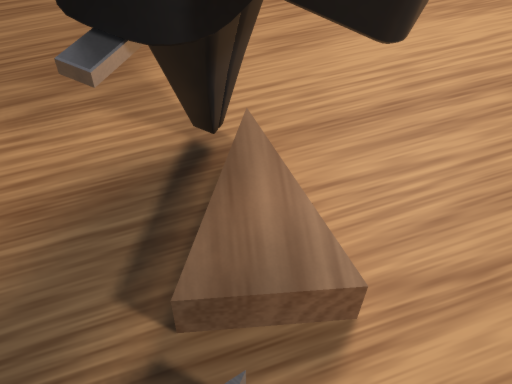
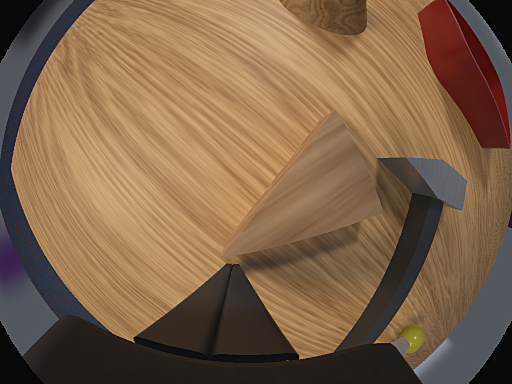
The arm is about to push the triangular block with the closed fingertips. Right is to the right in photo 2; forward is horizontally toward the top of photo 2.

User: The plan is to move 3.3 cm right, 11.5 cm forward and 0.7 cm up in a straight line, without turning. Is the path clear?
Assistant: No
